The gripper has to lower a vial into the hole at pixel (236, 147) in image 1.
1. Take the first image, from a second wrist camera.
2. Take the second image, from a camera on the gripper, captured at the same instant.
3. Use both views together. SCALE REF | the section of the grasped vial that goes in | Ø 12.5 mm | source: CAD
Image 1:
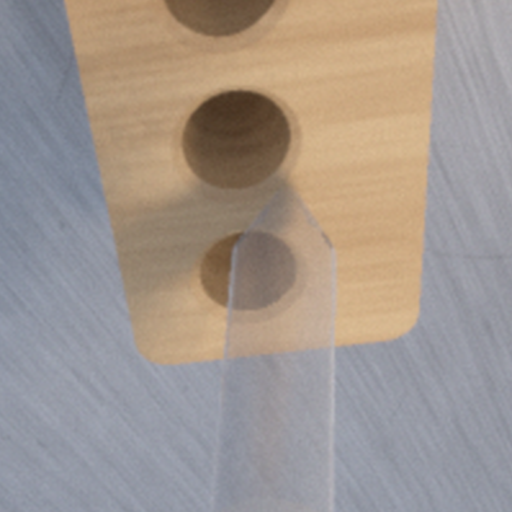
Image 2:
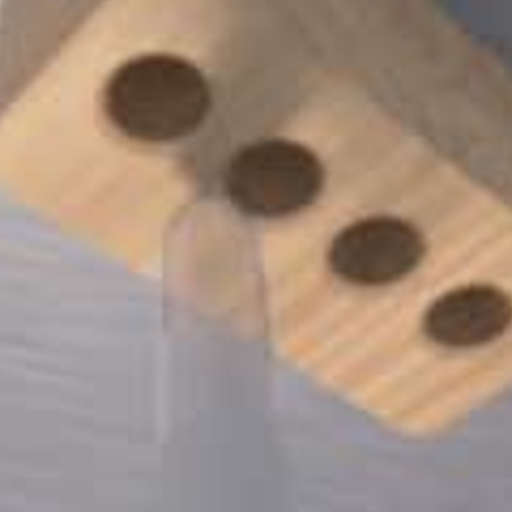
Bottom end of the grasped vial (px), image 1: (286, 197)
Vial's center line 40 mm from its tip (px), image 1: (274, 451)
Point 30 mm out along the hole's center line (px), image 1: (251, 303)
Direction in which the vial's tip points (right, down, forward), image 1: [0.11, -0.84, 0.54]
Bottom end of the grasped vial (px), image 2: (208, 196)
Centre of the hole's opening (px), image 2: (274, 186)
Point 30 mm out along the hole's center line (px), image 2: (291, 352)
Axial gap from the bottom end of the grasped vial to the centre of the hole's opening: 2 mm
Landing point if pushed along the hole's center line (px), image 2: (207, 187)
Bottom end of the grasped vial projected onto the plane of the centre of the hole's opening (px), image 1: (285, 188)
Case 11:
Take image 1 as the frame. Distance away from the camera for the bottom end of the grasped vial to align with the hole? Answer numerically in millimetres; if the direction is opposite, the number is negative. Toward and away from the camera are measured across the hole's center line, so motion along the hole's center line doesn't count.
-7
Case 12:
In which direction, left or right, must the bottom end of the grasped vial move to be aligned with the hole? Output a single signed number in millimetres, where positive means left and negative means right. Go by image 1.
5
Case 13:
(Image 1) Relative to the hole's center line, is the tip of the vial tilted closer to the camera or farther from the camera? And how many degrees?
Closer, 5.8°
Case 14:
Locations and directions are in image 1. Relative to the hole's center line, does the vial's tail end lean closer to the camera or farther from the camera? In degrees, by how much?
Farther, 5.8°
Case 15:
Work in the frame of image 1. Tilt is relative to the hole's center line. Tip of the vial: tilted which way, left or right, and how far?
7.0° to the right
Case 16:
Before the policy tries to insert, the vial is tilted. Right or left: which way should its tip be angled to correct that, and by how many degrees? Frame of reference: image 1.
Left, 7.0 degrees
